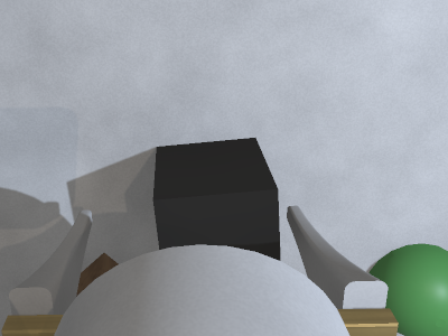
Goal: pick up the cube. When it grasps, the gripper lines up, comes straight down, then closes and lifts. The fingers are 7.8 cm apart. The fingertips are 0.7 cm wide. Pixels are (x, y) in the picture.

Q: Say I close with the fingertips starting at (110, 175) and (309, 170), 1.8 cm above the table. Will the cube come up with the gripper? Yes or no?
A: Yes
